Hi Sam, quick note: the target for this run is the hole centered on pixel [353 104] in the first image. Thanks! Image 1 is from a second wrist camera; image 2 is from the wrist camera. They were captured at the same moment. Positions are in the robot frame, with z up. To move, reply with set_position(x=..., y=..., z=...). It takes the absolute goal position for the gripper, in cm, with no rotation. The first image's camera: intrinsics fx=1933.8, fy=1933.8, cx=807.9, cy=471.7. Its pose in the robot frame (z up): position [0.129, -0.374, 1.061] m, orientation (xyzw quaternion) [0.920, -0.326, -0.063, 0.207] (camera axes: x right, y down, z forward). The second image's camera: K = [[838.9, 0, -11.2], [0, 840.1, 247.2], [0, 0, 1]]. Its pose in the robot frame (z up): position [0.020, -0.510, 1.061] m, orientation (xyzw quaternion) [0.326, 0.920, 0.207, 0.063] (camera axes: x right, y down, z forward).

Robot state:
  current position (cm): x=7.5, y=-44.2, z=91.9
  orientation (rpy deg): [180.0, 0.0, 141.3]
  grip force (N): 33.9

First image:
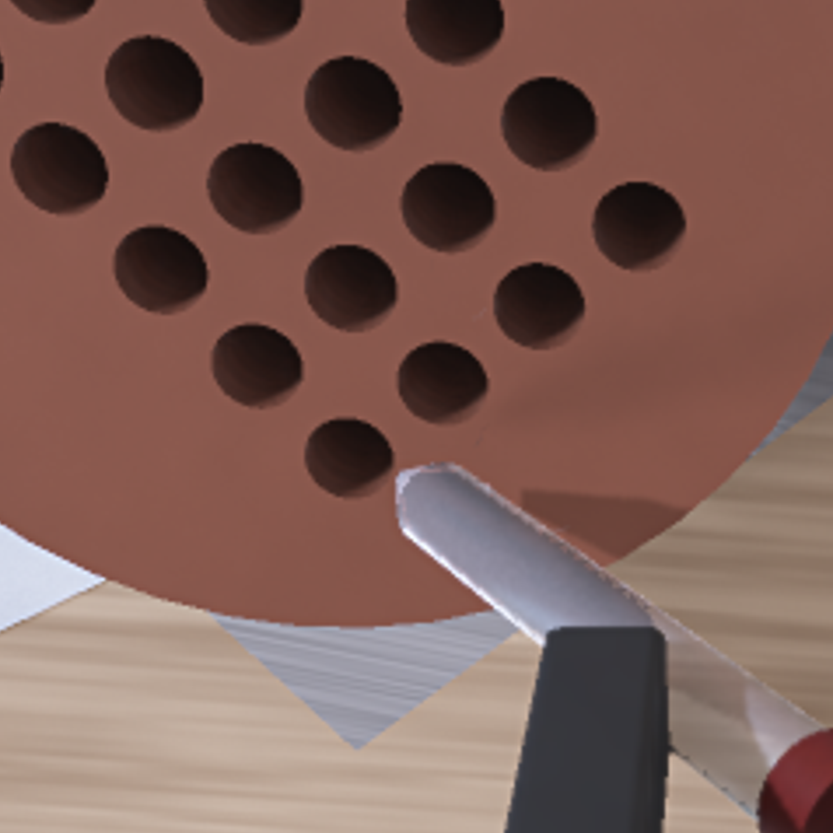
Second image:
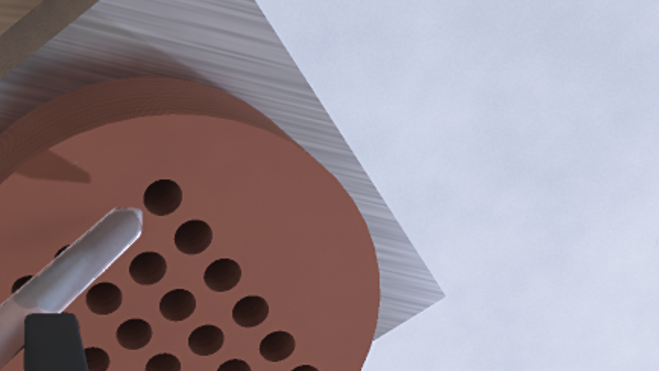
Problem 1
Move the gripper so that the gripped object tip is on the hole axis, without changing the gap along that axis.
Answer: set_position(x=9.8, y=-40.8, z=91.9)
